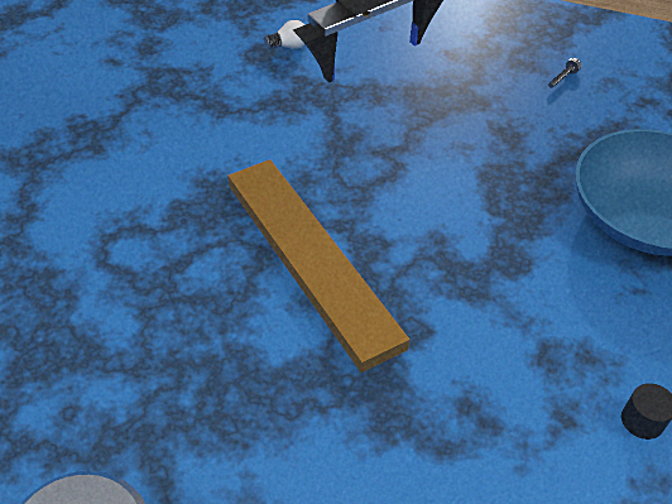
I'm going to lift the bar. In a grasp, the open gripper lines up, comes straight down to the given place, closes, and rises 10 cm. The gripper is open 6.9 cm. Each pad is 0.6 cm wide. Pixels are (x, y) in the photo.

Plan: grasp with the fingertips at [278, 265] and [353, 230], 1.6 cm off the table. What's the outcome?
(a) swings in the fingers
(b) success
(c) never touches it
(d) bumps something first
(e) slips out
c
